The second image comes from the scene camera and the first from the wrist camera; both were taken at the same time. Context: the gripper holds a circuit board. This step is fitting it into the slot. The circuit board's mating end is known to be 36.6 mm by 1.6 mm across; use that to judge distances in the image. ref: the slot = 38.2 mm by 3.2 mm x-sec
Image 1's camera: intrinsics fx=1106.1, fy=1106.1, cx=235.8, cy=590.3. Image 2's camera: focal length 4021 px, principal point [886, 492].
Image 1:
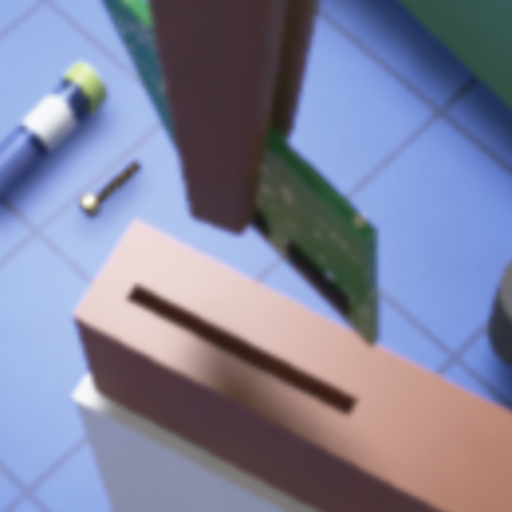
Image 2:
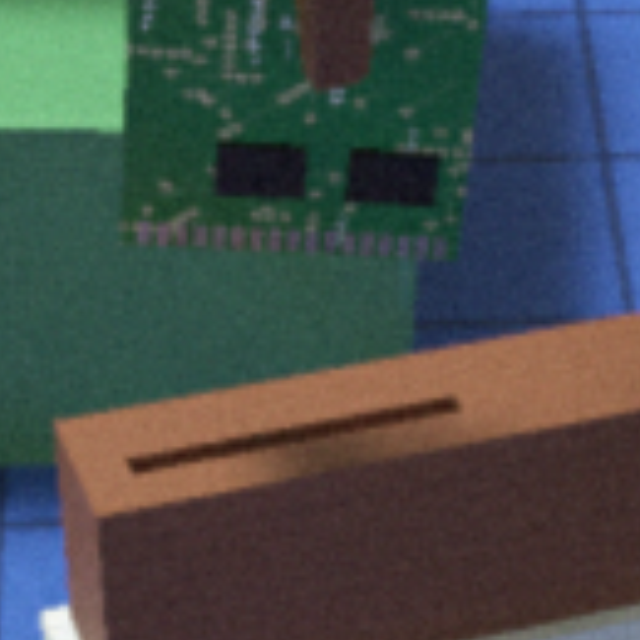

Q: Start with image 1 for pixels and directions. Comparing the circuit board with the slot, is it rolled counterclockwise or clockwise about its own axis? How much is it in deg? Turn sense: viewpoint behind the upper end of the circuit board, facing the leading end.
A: clockwise, 17°

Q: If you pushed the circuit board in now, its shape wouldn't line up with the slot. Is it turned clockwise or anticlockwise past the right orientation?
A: It's turned clockwise past it.

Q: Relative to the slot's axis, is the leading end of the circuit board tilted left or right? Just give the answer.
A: right

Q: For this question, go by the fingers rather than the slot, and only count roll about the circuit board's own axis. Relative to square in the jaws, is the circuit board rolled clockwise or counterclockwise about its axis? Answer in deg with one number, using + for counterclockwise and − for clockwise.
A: -24

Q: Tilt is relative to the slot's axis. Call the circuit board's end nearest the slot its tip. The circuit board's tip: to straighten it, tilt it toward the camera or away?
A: Toward, by 15°.

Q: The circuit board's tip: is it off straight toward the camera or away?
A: Away, by 15°.

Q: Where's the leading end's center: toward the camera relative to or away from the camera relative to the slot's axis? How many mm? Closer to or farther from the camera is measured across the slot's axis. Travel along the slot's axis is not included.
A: away, 4.9 mm

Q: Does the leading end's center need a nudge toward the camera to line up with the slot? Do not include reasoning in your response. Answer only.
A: yes
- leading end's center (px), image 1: [277, 247]
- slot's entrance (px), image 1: [240, 348]
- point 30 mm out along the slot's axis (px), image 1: [244, 239]
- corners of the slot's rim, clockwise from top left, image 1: [135, 282], [359, 399], [349, 416], [124, 299]
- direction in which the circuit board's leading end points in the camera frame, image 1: [0.13, -0.01, 0.99]
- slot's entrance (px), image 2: [296, 434]
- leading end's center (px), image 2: [289, 248]
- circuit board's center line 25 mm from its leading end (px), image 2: [301, 92]
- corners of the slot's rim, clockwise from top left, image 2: [124, 458], [455, 395], [464, 410], [132, 475]
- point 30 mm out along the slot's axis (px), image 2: [288, 207]
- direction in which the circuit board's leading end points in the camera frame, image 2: [-0.16, 0.61, 0.78]
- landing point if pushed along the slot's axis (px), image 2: [295, 400]
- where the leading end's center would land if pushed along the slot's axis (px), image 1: [271, 320]
